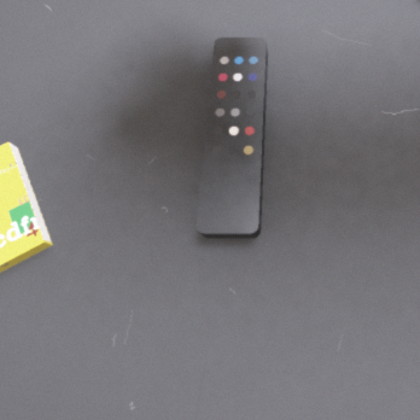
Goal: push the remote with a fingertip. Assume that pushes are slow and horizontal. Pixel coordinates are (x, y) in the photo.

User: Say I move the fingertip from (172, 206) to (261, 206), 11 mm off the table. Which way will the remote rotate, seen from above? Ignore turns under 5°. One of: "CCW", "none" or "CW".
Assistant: CCW
